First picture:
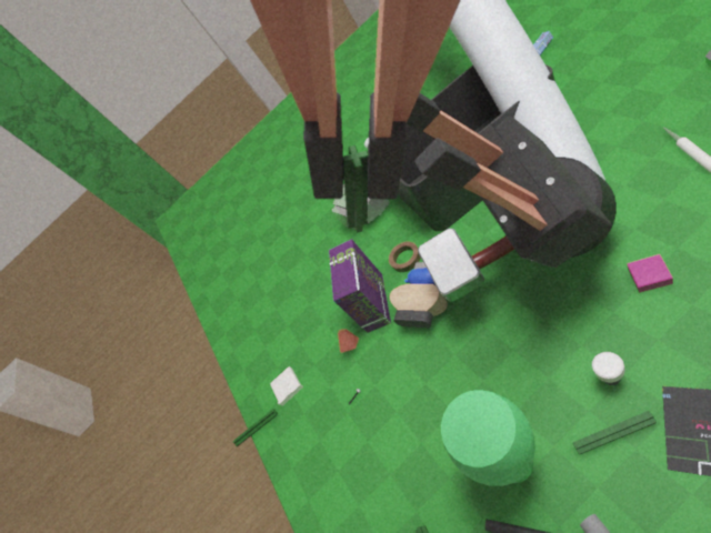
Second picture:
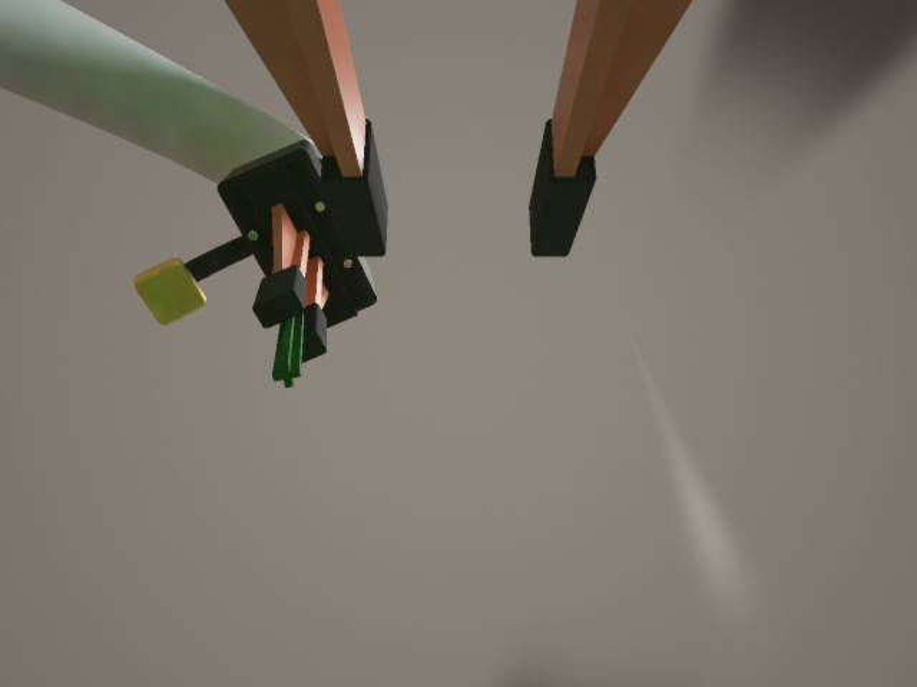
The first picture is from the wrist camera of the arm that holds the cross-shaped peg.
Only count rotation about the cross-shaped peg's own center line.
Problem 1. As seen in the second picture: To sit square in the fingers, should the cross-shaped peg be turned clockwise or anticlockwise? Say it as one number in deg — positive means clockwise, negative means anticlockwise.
-15.5
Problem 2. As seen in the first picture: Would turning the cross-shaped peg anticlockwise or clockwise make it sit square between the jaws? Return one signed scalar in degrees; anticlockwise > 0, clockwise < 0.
-15.5
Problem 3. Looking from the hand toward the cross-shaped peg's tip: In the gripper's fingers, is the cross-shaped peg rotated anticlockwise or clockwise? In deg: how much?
15.5° anticlockwise
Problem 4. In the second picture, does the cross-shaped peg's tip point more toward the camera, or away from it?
Toward
